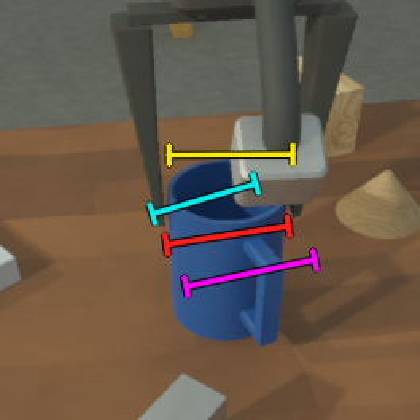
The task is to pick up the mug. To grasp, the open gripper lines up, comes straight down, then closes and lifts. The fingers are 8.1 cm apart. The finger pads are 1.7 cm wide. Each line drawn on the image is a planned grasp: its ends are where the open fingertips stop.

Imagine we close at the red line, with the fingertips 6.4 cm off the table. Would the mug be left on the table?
No.
